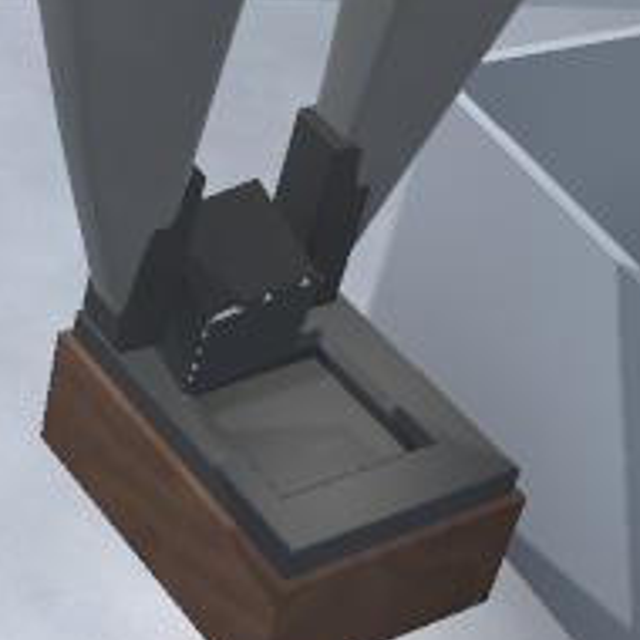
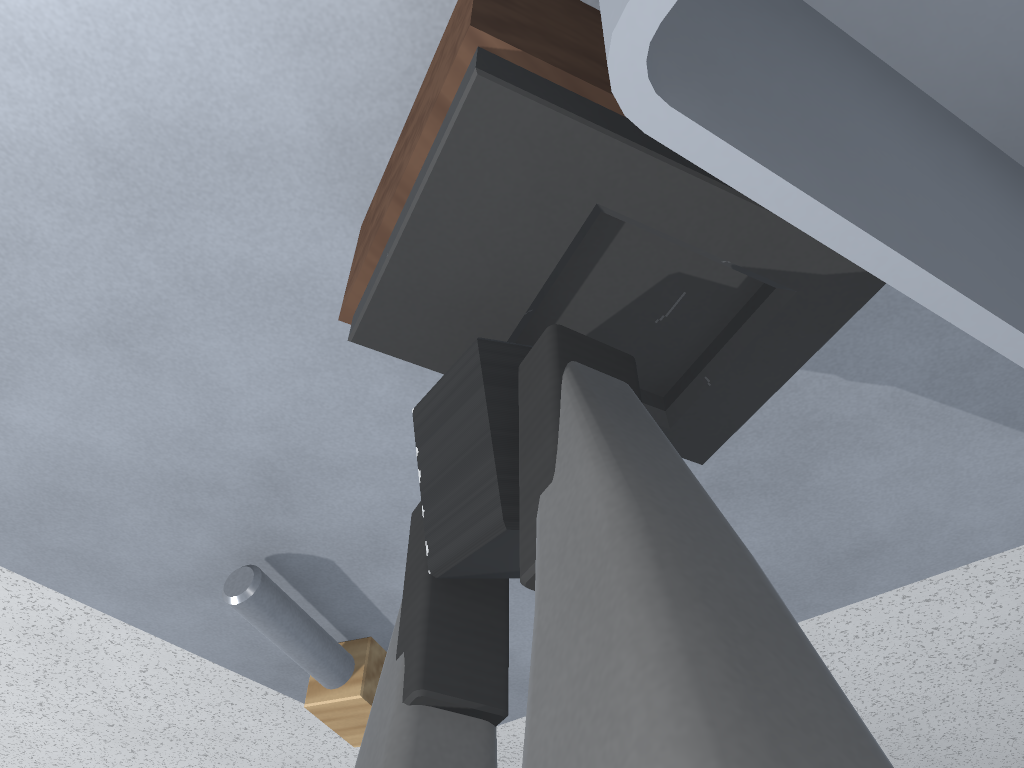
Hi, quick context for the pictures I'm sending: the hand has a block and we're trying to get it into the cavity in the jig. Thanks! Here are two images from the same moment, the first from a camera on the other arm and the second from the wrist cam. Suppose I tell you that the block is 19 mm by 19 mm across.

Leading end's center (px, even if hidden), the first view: (208, 327)
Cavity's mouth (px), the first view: (303, 409)
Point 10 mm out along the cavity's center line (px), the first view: (316, 361)
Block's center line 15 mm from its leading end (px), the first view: (224, 278)
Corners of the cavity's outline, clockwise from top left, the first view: (185, 379), (320, 335), (422, 439), (284, 489)
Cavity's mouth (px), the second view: (637, 329)
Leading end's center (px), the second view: (507, 380)
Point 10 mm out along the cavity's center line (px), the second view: (644, 381)
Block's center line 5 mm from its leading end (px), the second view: (512, 414)
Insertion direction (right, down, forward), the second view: [0.02, -0.71, 0.70]
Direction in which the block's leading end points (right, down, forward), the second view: [-0.14, -0.89, 0.44]
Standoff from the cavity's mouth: 8.1 mm
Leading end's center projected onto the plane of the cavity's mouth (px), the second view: (508, 339)
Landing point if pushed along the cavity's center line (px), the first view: (199, 366)
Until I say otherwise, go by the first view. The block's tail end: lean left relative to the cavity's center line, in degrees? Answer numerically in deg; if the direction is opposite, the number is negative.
-3
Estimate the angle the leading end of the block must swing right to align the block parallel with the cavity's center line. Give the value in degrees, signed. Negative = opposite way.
3
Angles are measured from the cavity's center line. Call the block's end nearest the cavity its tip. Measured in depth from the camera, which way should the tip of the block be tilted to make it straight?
Toward the camera
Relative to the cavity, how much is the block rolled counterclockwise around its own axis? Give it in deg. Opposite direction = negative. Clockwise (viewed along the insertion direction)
-3
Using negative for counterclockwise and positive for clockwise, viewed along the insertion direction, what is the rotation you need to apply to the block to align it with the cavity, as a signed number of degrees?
-3°
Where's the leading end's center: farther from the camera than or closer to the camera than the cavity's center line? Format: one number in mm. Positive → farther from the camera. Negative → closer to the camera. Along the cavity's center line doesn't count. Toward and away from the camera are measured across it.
3.9
